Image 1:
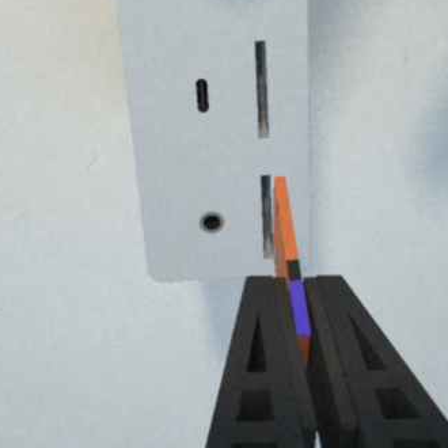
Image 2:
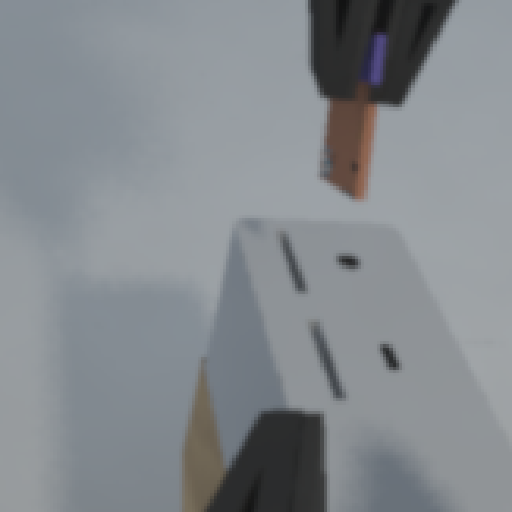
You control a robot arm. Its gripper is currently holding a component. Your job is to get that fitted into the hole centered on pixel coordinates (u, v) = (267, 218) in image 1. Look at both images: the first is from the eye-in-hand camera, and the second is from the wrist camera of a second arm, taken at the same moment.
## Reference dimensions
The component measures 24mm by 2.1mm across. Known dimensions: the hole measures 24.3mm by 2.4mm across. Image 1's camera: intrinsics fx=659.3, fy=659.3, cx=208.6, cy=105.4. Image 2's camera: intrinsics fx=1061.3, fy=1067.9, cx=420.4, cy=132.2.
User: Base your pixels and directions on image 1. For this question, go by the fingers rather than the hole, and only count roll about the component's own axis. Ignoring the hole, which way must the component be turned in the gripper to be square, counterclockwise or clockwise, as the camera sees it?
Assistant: It must be turned clockwise in the gripper.
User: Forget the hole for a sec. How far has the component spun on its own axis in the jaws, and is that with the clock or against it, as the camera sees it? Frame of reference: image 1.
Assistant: 4 degrees against the clock
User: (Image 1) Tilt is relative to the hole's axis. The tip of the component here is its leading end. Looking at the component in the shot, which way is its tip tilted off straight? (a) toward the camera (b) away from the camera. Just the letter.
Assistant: a
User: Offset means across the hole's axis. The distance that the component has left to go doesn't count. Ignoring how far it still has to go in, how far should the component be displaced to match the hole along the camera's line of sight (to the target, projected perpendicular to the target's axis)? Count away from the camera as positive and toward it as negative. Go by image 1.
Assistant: +18.7 mm
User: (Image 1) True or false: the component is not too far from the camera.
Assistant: True
